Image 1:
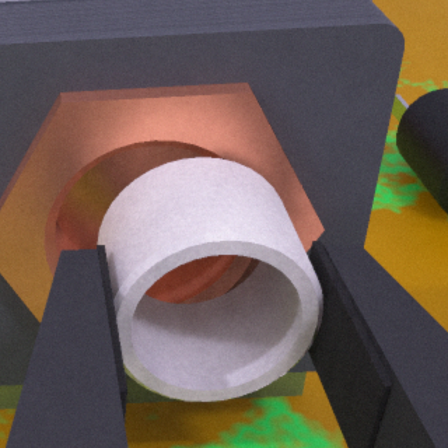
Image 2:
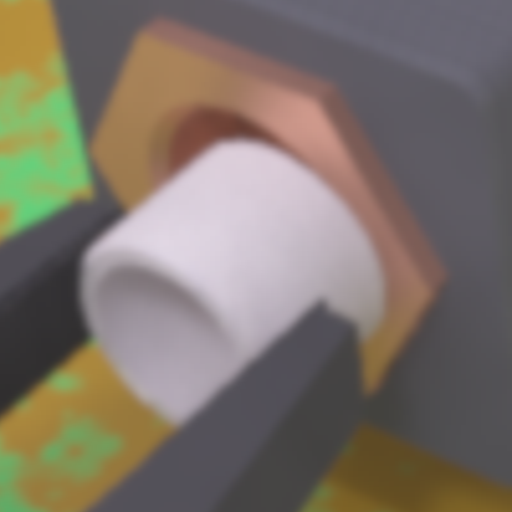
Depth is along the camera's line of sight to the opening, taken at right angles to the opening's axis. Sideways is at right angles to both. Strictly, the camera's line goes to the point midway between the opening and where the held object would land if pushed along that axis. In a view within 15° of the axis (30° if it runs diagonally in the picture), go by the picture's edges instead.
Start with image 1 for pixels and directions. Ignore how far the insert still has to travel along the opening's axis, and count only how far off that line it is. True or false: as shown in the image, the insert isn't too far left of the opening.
True
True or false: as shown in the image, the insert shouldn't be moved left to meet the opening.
False
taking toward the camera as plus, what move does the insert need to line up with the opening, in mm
+2 mm
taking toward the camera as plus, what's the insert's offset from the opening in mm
-2 mm
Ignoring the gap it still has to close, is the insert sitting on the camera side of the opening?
No
